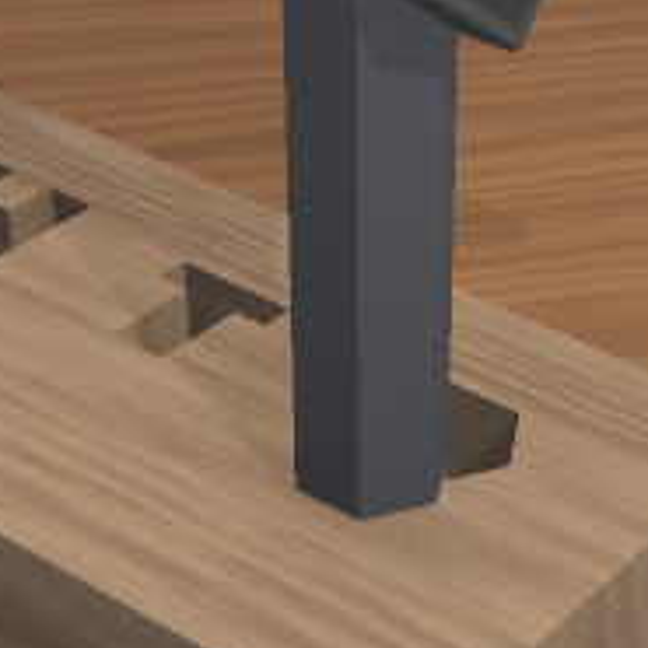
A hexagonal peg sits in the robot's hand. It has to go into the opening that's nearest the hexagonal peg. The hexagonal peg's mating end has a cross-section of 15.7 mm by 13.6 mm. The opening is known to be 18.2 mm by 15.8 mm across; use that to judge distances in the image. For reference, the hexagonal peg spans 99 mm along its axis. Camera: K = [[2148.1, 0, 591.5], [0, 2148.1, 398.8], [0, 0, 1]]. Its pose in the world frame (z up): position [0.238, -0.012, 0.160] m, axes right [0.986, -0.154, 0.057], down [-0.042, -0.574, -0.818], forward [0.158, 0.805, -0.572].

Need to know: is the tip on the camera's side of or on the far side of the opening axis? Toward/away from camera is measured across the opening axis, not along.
Camera's side
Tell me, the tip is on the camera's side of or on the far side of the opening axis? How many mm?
Camera's side, 8.4 mm
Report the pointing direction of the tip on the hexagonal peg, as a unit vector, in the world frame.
[0.00, 0.00, -1.00]
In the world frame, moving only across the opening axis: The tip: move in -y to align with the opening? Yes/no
No
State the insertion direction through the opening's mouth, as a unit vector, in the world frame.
[0.00, 0.00, -1.00]
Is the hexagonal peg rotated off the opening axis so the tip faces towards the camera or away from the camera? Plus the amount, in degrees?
0°
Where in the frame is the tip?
(372, 471)
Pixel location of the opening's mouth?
(436, 431)
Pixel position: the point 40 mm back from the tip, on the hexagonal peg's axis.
(372, 101)
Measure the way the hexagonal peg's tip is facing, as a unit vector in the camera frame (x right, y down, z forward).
[-0.06, 0.82, 0.57]
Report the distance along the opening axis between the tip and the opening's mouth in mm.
1.2 mm
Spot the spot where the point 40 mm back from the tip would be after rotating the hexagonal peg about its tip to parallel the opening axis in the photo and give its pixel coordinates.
(372, 101)
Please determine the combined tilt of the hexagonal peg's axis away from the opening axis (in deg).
0°
